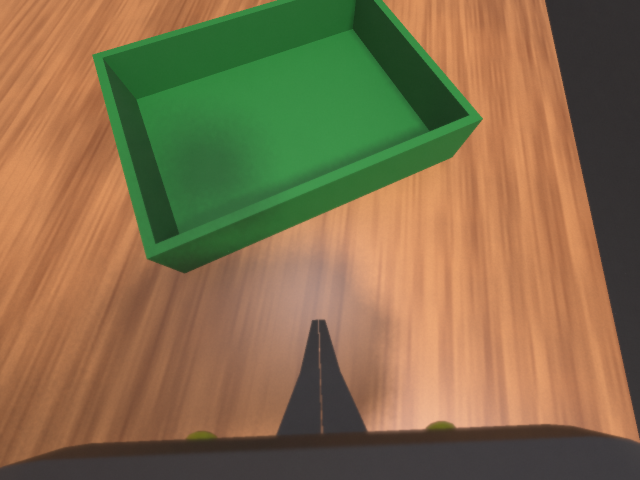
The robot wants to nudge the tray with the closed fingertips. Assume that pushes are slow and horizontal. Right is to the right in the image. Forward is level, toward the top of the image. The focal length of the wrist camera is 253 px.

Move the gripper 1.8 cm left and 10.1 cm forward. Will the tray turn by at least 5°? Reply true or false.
false

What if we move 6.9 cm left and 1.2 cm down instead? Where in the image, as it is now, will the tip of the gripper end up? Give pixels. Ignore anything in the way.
(151, 323)

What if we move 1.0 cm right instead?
(344, 323)
